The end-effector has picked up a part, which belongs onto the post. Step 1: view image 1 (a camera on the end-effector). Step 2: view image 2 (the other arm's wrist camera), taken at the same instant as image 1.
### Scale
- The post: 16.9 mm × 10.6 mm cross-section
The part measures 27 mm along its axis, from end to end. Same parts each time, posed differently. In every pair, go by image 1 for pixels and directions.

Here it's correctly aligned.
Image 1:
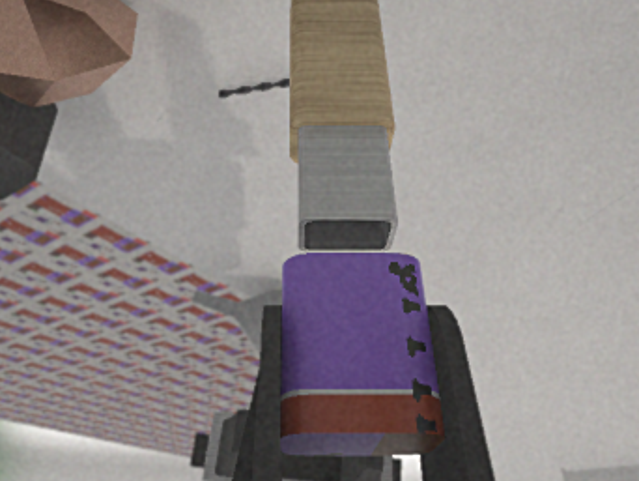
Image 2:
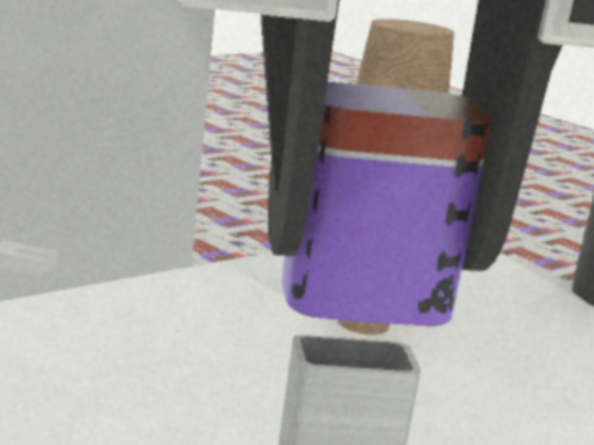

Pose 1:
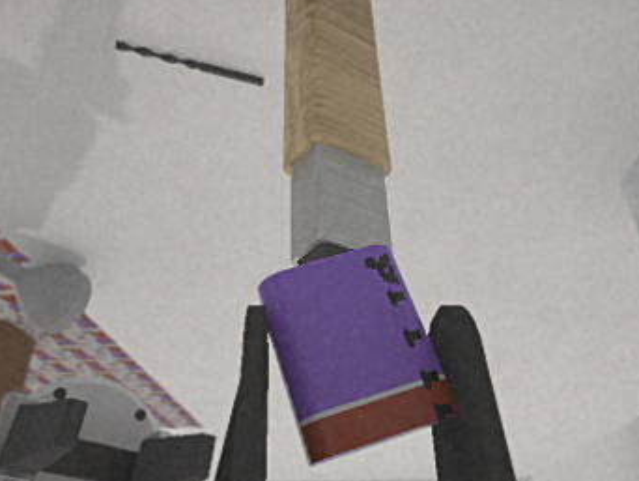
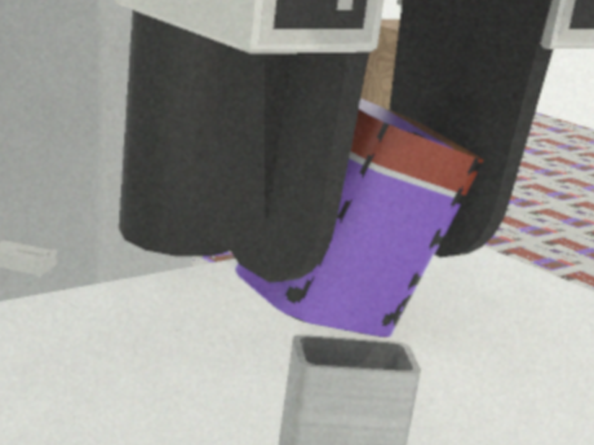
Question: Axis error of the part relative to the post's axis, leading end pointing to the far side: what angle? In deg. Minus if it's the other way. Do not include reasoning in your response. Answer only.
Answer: -8.3
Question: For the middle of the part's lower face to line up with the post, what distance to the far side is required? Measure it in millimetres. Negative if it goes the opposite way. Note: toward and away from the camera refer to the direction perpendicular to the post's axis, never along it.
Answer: 6
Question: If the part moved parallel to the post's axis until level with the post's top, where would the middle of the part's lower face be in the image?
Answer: (321, 246)
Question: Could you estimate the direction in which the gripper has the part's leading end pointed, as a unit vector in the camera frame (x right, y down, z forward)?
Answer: [-0.30, -0.87, 0.39]
